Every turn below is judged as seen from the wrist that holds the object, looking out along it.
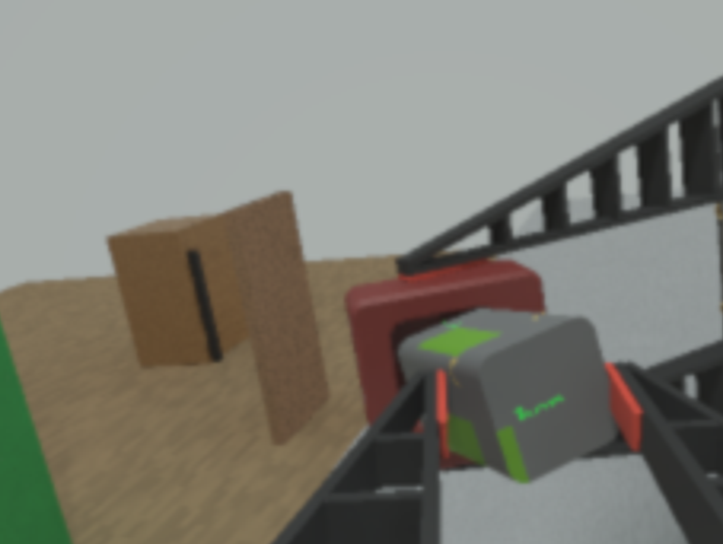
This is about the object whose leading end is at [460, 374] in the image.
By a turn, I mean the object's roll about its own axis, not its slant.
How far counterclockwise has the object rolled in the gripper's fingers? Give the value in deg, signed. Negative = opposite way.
+17
